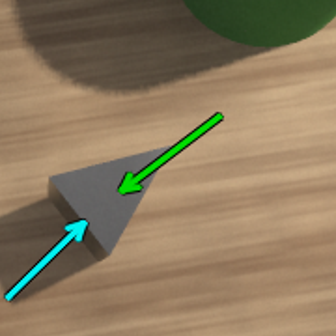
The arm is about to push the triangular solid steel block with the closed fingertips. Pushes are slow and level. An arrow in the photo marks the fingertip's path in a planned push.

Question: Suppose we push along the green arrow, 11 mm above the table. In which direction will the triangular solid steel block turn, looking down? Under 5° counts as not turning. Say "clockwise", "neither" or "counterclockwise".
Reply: neither
